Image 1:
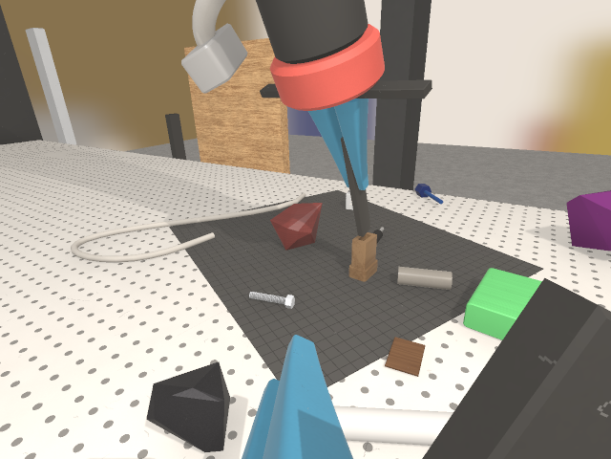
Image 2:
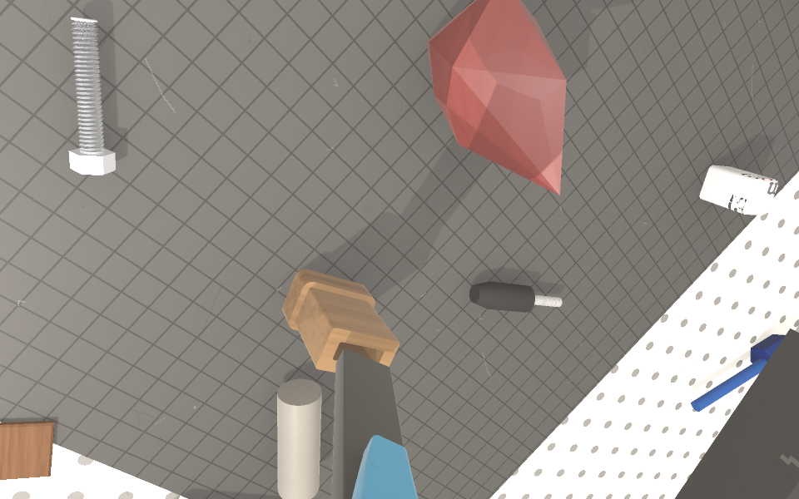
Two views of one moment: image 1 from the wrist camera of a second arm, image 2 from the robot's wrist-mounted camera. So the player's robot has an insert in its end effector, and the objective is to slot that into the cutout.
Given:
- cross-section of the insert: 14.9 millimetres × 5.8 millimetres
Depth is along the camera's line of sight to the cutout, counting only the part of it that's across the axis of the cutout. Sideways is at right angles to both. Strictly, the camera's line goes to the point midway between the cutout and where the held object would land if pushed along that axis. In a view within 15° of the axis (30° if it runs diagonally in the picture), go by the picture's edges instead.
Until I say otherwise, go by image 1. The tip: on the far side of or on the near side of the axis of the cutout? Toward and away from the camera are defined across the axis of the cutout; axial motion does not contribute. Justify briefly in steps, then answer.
Image 1: tip at [364, 231], cutout at [364, 237]
Image 2: tip at [363, 365], cutout at [358, 355]
Let g be the gap along the axis, d the offset away from image 1's camera, and s the offset to the right in image 1
s ≈ -0.3 mm
In image 1 it looks 5.1 mm out along the axis: 0.91 g + 0.41 d = 5.1
In image 2 it looks -0.5 mm across the axis (right is positive): 0.92 d - 0.4 s = -0.5
Solving: g = 5.9 mm, d = -0.7 mm
So: Near side

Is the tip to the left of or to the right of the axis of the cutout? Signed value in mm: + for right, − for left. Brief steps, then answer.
Tip at [364, 231], cutout at [364, 237]
Gap along the axis ≈ 5.9 mm
Pushed straight in, it lands at [364, 237]
Its miss has a component of 0.4 px left
Scale that way ≈ 1.12 px/mm
Offset = 0.4 / 1.12 = 0.4 mm
So: -0.4

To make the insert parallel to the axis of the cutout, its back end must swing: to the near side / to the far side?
Far side

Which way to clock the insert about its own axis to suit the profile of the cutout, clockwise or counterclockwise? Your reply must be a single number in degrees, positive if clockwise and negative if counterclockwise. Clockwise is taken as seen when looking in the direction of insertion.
-3

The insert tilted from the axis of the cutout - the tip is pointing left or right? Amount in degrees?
Right, 9°
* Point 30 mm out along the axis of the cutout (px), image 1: [366, 205]
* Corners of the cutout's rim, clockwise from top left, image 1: [357, 239], [365, 233], [371, 235], [363, 241]
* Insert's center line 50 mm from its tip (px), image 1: [357, 184]
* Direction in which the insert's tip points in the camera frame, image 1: [0.23, 0.76, 0.60]
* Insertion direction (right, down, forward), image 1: [0.03, 0.92, 0.39]
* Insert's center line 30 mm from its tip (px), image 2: [367, 423]
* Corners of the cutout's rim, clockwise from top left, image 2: [340, 341], [384, 350], [376, 368], [332, 359]
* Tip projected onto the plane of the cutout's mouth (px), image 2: [356, 354]

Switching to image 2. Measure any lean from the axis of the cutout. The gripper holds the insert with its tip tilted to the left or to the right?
The tip is tilted to the right.

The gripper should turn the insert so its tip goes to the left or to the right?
So the tip goes to the left.
